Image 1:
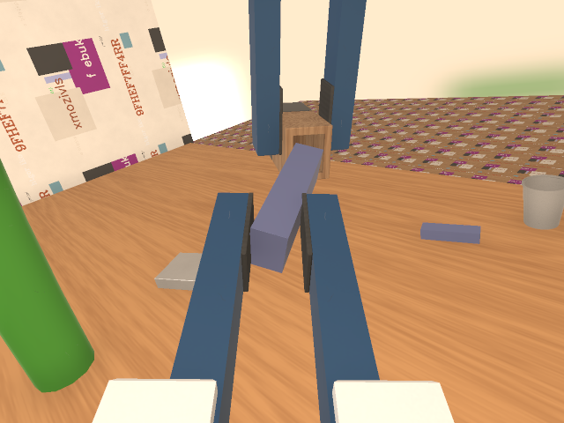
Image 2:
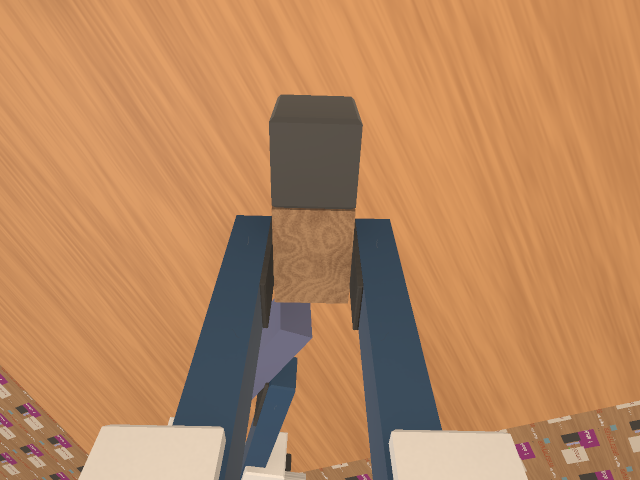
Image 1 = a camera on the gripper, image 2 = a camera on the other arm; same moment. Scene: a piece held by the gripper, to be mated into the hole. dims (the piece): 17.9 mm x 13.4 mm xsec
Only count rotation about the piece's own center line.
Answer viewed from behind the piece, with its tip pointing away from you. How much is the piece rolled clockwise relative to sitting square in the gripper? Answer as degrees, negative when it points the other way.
6

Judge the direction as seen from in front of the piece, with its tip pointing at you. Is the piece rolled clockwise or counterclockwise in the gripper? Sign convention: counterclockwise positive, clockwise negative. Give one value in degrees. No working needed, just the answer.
6

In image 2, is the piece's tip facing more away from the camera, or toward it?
Toward

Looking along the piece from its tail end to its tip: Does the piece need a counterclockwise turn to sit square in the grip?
Yes
